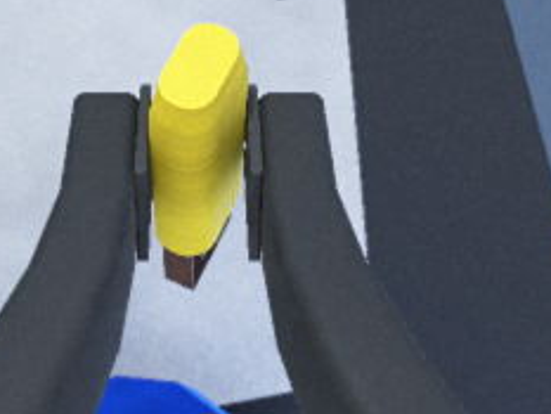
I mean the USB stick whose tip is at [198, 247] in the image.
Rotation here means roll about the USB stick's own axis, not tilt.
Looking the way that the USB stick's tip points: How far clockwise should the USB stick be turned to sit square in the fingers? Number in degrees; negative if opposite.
-26
